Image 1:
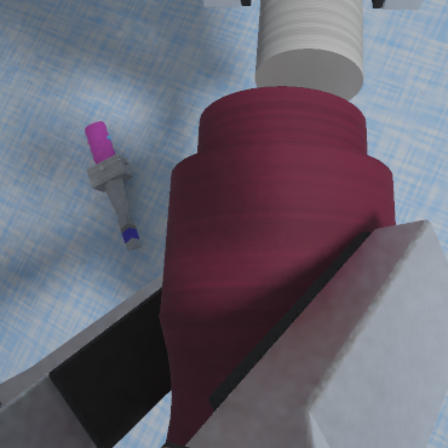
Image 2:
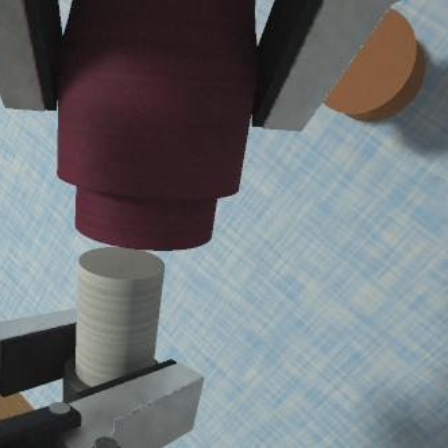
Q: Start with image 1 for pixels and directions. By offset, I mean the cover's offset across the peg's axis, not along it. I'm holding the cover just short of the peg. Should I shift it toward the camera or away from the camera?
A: I should shift it toward the camera.

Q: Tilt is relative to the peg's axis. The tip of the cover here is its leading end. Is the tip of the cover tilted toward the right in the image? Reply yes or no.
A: no

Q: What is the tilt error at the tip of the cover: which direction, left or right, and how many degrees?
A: Left, 2°

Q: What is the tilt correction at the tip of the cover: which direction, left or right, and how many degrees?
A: Right, 2°

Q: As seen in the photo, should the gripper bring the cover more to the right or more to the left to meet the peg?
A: It should bring it more to the right.

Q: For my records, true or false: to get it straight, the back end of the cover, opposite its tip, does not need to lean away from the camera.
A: True

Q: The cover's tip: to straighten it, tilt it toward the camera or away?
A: Away, by 2°.
